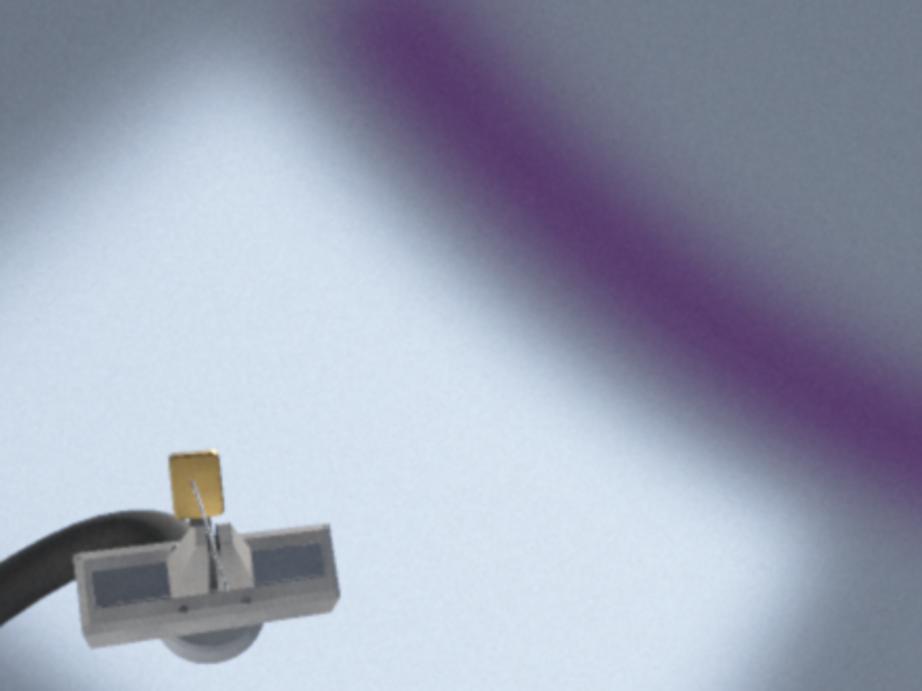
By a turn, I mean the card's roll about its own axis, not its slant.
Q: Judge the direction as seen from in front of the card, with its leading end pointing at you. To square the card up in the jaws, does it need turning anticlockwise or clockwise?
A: clockwise
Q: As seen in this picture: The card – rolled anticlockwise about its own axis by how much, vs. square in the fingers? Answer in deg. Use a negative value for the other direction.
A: 10
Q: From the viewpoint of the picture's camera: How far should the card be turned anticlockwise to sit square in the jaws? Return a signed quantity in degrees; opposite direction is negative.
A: -10
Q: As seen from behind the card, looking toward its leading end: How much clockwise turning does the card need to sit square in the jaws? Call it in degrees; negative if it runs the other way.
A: -10
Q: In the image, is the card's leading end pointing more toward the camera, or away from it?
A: toward
